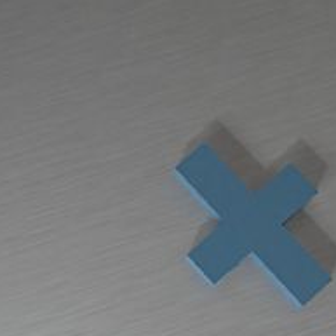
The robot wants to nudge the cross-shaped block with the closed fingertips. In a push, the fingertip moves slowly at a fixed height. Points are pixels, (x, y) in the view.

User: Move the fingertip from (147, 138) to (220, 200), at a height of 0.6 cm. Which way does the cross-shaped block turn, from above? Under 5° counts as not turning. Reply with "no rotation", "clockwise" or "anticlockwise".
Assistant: no rotation
